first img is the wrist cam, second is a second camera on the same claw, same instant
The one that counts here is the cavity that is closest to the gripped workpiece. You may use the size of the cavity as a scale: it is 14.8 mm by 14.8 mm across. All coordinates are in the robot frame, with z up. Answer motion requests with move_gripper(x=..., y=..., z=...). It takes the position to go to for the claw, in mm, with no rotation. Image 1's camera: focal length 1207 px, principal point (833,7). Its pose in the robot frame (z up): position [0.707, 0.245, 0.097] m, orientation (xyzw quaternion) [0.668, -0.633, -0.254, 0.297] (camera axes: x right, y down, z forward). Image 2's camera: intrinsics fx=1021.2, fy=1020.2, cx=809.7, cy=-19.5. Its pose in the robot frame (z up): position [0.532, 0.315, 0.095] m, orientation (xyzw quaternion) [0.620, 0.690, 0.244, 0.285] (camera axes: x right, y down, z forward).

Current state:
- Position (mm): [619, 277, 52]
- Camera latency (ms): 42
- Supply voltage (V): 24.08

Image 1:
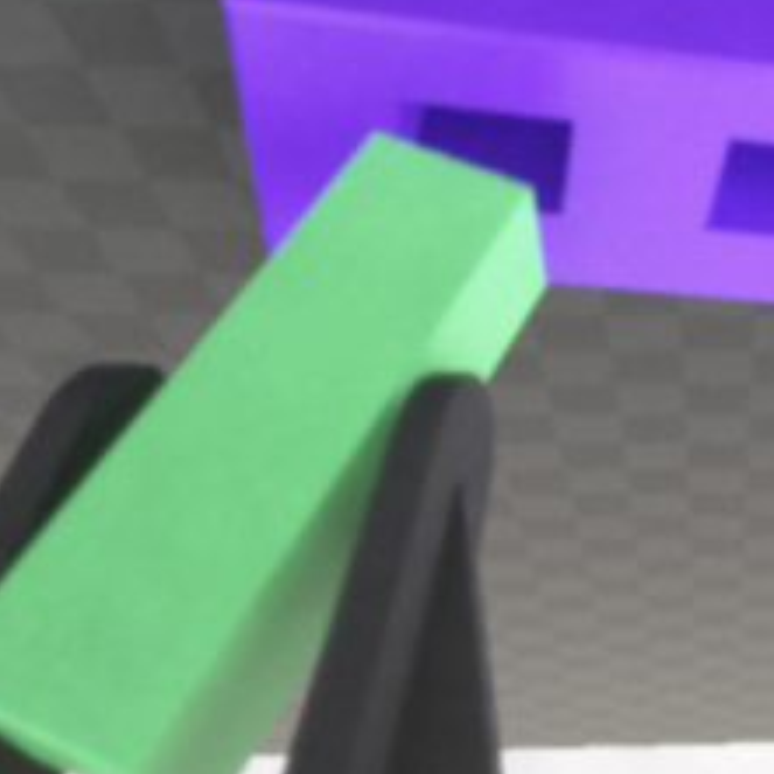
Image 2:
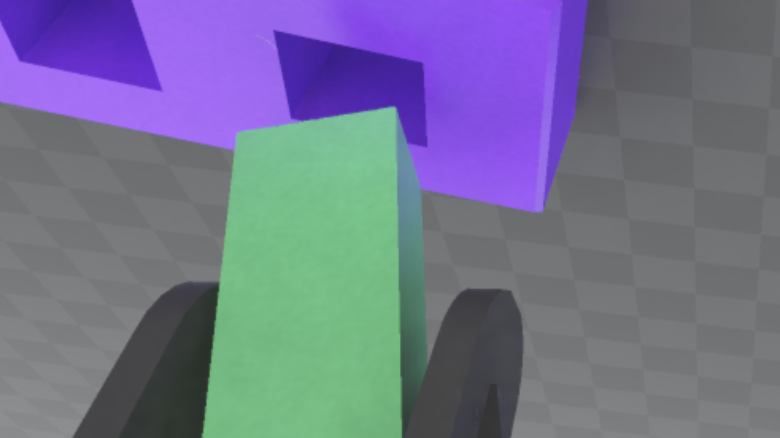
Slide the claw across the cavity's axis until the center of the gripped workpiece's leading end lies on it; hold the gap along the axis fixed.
move_gripper(x=616, y=277, z=52)
